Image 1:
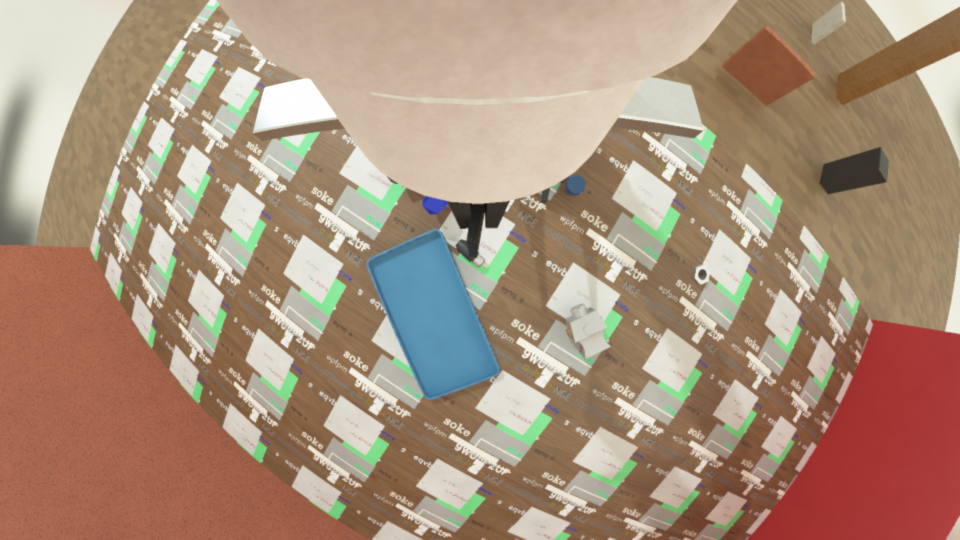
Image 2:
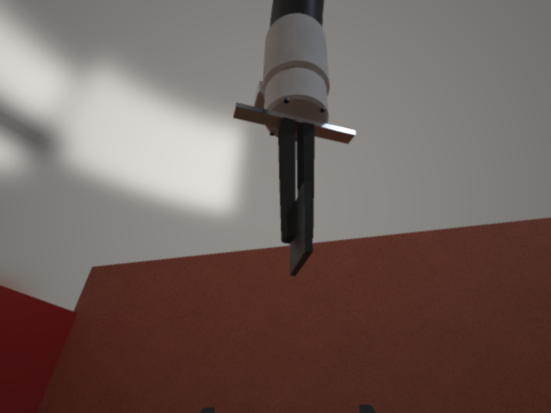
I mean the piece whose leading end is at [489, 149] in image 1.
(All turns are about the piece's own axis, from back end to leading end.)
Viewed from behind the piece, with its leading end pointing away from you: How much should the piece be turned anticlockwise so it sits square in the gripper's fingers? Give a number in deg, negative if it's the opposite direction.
0.0
